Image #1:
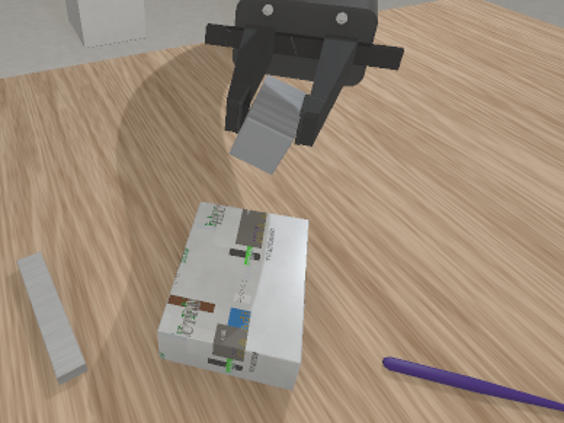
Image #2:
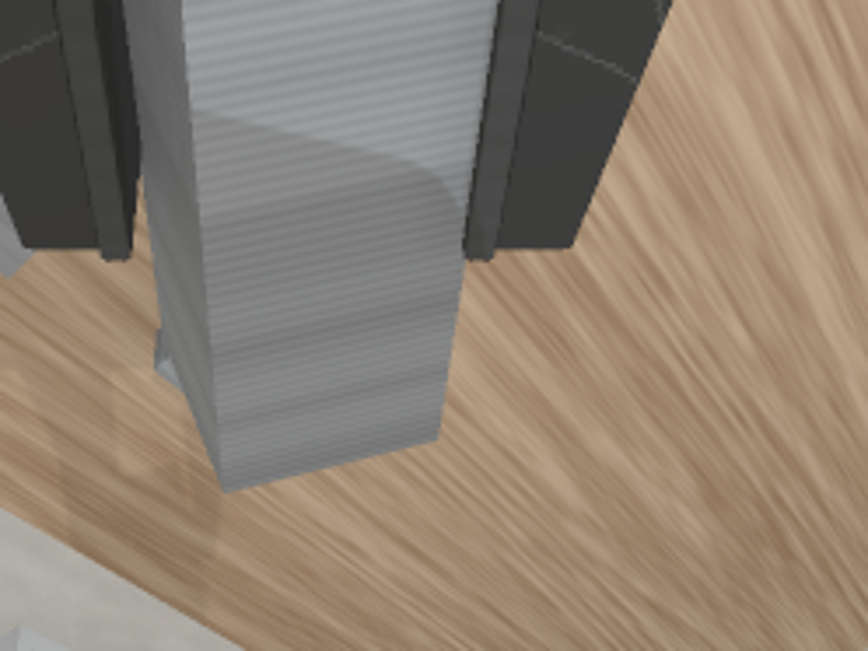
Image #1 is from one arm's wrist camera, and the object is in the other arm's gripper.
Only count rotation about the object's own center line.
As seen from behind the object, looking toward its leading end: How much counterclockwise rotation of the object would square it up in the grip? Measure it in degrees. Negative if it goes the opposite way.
-18

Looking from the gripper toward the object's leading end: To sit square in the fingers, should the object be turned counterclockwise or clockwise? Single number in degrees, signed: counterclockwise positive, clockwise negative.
-18

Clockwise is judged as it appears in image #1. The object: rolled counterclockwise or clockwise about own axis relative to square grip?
clockwise

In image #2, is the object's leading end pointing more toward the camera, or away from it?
away

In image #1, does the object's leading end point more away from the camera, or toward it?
toward
